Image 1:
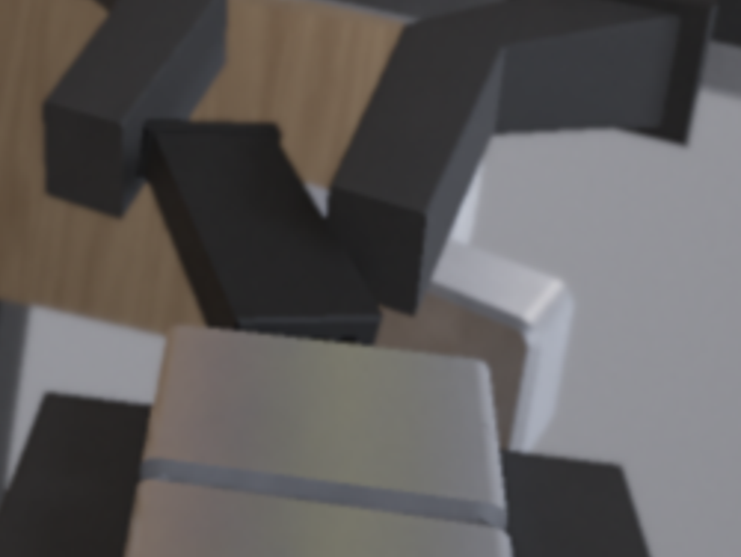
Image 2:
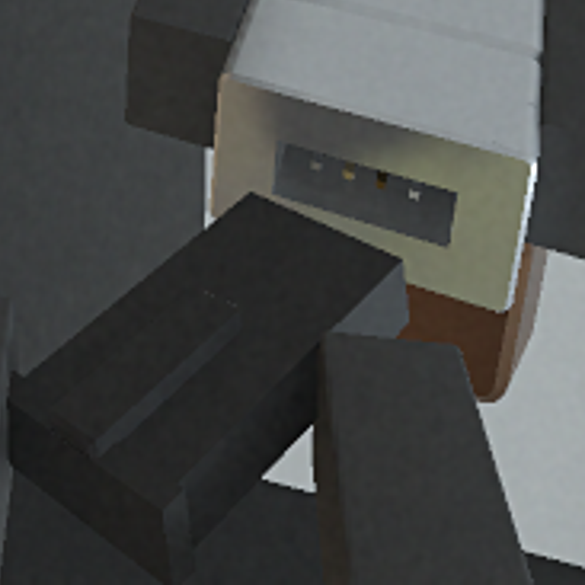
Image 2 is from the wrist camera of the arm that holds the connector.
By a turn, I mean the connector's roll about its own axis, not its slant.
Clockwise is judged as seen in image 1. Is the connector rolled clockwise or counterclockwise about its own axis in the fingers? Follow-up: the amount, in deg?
10.2 degrees clockwise

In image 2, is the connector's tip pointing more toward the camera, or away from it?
away

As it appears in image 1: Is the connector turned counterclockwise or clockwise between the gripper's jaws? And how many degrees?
10.2 degrees clockwise

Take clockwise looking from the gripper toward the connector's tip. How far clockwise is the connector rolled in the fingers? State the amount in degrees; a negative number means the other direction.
-10.2
